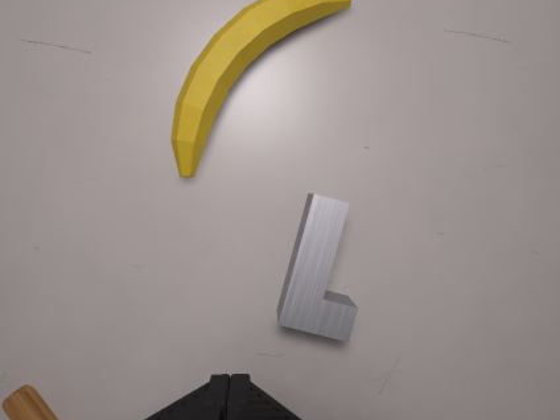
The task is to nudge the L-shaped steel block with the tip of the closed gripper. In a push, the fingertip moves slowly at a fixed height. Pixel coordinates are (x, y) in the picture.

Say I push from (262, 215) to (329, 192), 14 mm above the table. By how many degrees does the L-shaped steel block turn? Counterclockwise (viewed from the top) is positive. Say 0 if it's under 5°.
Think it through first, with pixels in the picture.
In the picture, it goes mostly right.
The center of mass is at (315, 272).
The push's line passes above the center of mass.
Pushing right, above the center of mass, turns it clockwise.
Answer: -25
